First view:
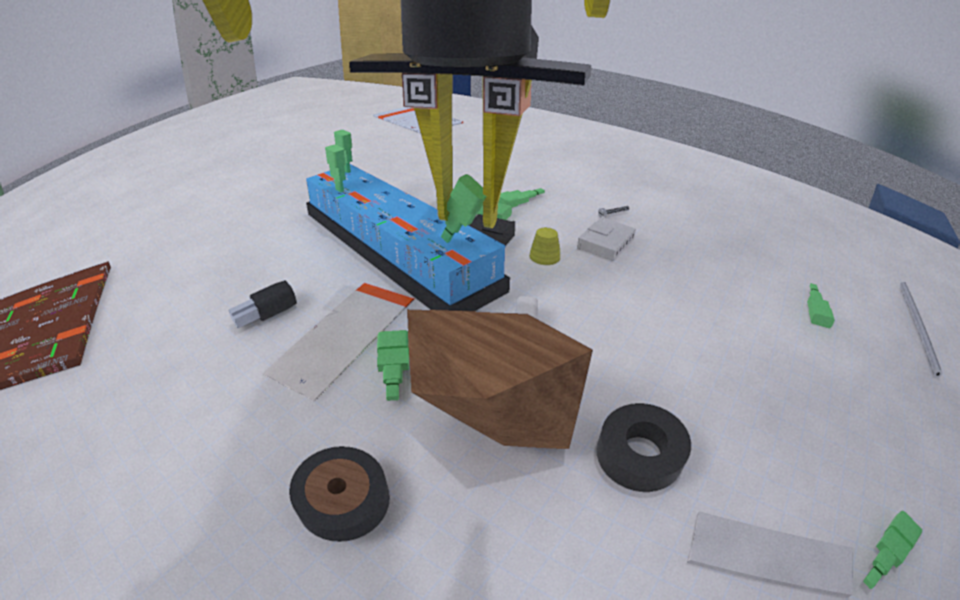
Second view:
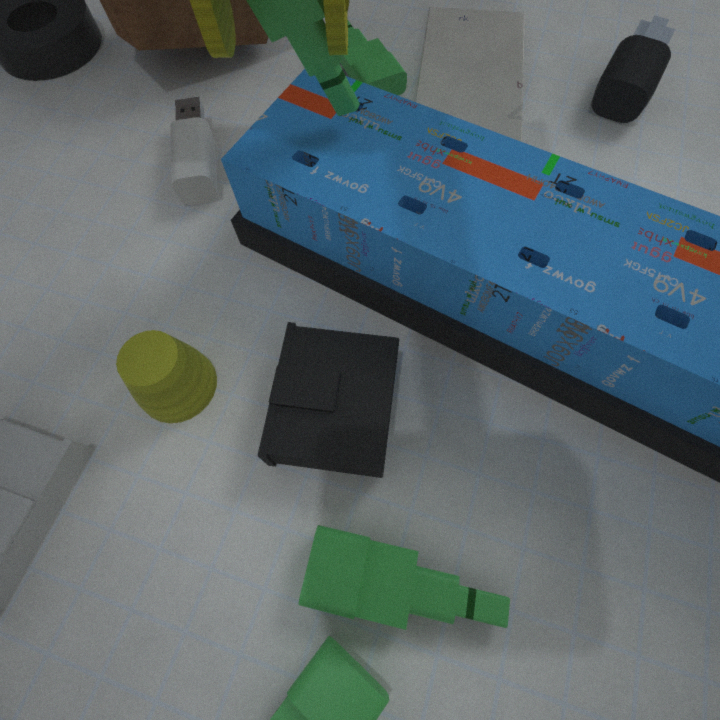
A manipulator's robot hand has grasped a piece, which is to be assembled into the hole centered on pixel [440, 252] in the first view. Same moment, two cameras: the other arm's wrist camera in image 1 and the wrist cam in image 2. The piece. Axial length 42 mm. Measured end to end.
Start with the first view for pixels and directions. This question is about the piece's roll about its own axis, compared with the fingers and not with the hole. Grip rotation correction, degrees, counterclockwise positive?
+21°
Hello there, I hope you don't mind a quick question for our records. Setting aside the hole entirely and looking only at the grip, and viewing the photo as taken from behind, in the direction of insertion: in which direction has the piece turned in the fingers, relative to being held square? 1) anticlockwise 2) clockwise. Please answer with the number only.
2
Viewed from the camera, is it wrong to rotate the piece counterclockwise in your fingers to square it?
No
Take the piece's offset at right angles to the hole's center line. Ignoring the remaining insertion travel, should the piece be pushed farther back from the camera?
No.
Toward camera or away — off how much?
7.1 mm away from the camera.
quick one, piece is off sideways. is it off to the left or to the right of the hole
to the right
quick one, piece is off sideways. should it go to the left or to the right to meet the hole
to the left
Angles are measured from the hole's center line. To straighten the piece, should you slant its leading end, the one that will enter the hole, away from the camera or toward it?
toward
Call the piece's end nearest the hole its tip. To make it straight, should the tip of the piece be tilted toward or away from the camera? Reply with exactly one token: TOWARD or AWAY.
TOWARD
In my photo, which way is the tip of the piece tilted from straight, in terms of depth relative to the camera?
Away from the camera
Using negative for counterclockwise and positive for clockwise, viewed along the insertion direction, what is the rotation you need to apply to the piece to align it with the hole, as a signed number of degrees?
+11°
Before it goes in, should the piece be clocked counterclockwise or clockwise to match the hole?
clockwise
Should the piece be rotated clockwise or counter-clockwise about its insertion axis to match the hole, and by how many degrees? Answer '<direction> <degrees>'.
clockwise 11
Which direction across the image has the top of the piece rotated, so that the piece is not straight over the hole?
Right
